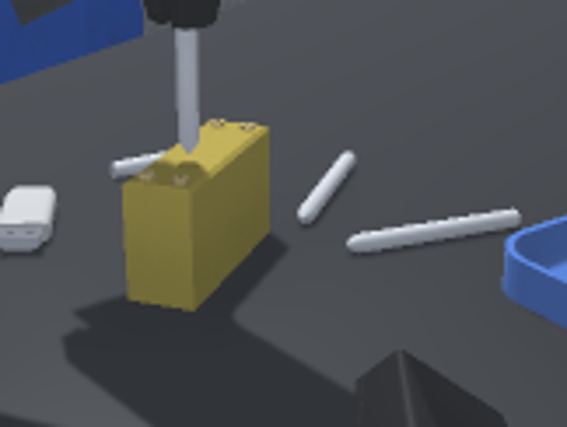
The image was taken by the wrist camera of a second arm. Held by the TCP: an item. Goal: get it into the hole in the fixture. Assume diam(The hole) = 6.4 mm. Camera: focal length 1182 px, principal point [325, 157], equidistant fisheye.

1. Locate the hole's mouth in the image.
[188, 164]
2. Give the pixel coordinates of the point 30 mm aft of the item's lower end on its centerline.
[186, 51]
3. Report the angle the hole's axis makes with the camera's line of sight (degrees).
70 degrees
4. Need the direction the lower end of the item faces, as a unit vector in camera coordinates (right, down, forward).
[-0.01, 0.94, 0.33]
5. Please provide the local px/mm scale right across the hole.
3.5
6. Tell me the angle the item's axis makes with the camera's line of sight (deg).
71 degrees
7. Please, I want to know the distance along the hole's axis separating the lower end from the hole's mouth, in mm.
3.6 mm
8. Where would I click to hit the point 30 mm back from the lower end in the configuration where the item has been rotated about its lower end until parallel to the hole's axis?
[186, 51]
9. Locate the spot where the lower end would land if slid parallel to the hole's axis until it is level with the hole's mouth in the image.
[189, 163]
